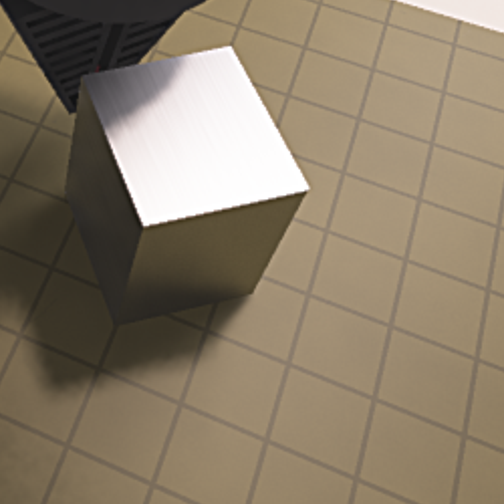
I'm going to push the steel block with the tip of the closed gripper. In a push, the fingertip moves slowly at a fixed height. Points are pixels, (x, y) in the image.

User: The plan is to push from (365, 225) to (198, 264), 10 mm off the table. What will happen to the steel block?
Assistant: It slides, and turns clockwise by about 50° (seen from above).
